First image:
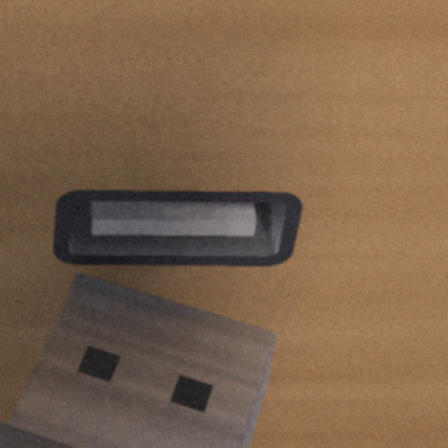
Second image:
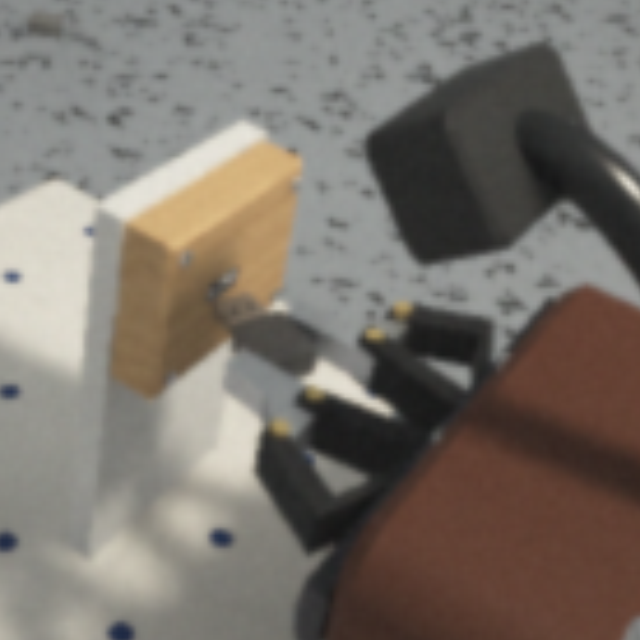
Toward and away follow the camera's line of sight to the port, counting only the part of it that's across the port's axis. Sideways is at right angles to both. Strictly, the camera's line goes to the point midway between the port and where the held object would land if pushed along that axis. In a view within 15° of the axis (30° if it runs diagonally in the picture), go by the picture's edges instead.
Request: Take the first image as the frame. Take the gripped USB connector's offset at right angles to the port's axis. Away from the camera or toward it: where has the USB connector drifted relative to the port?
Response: Away from it
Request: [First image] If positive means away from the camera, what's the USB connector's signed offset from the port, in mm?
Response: +4.3 mm
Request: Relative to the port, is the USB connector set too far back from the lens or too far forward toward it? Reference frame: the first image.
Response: Too far back from the lens, 4.3 mm.
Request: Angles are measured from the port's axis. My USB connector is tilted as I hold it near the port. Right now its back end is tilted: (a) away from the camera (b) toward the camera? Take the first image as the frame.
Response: b
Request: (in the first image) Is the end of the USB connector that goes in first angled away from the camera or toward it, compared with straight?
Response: away
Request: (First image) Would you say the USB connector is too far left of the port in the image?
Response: Yes
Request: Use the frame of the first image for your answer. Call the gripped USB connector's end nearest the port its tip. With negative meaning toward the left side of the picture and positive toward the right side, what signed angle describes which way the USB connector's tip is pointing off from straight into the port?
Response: +21°
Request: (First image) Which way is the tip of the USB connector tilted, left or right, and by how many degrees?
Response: Right, 21 degrees
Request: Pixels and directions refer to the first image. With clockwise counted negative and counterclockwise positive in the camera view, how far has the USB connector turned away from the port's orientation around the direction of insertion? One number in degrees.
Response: +2°
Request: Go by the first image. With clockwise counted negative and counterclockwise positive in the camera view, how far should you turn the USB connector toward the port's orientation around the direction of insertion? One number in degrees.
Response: -2°
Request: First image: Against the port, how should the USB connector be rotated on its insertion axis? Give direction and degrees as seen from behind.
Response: Clockwise 2°
